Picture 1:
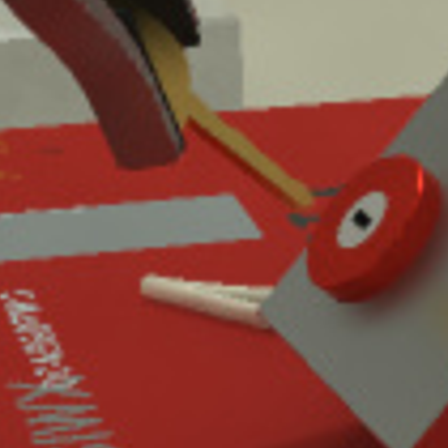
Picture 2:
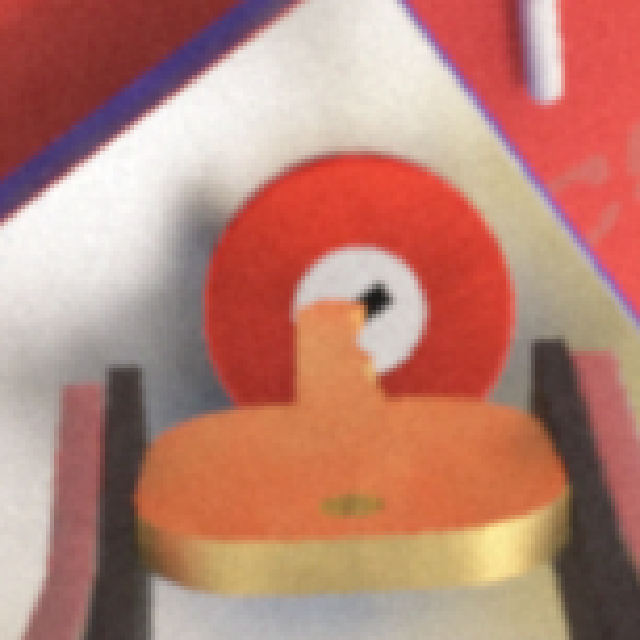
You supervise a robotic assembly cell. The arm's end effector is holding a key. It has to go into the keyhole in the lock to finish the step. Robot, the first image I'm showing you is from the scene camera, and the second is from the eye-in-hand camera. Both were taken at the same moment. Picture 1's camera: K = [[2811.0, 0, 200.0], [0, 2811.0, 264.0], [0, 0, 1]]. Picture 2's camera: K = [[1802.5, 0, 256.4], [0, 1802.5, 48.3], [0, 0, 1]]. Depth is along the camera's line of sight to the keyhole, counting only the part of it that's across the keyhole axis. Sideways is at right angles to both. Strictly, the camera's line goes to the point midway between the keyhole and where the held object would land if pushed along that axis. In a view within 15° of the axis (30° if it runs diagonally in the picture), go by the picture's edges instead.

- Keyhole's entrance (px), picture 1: x=362, y=219
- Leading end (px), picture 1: x=309, y=205
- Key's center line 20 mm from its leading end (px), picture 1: x=233, y=144
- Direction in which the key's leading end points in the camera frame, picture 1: [0.70, 0.53, 0.47]
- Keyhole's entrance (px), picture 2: x=359, y=311
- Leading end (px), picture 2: x=332, y=311
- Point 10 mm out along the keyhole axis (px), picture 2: x=365, y=335
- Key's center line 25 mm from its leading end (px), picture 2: x=339, y=391
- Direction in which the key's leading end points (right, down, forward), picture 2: [0.02, -0.10, 1.00]
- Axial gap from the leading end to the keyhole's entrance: 11.1 mm
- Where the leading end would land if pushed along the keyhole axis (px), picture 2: x=327, y=286
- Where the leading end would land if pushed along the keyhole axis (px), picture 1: x=351, y=237

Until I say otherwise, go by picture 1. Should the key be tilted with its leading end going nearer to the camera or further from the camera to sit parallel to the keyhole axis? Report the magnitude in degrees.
Nearer, 2 degrees

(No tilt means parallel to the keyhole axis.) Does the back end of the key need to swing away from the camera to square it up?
Yes

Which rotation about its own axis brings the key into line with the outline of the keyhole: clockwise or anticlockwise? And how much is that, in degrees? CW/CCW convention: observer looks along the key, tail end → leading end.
Anticlockwise, 33 degrees

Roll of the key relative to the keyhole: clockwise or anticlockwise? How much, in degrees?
Clockwise, 33 degrees

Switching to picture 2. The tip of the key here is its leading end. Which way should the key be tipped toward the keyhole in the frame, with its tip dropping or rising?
dropping
